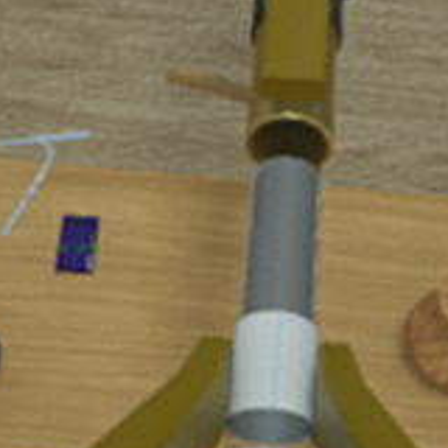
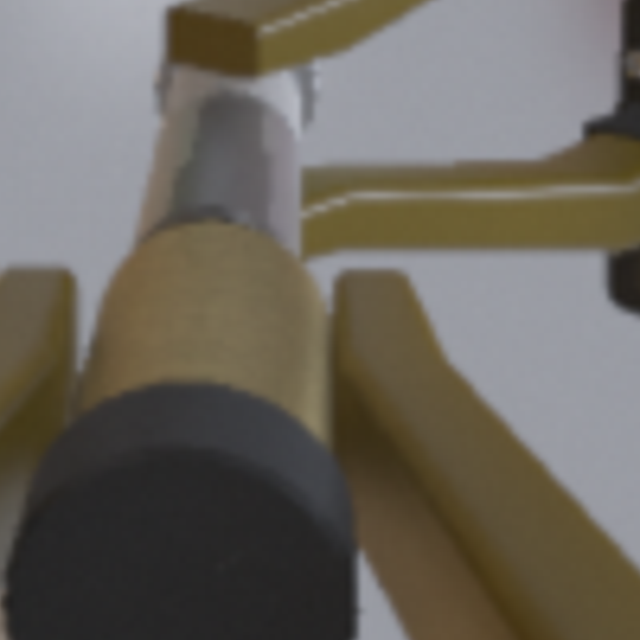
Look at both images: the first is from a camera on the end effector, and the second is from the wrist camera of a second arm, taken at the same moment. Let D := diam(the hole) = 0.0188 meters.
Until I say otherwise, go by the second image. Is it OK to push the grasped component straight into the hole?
Yes. It's lined up and straight, so guide it straight in.
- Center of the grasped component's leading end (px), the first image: (286, 179)
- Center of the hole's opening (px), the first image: (288, 147)
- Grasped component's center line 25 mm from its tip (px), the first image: (280, 267)
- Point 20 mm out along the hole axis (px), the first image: (284, 213)
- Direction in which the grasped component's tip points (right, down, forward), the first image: [0.06, -0.83, 0.56]
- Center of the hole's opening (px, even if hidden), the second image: (213, 330)
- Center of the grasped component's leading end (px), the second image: (211, 293)
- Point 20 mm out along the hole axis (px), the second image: (221, 255)
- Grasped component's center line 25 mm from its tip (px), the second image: (221, 209)
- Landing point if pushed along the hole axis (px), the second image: (206, 330)
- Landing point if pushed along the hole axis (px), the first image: (288, 148)
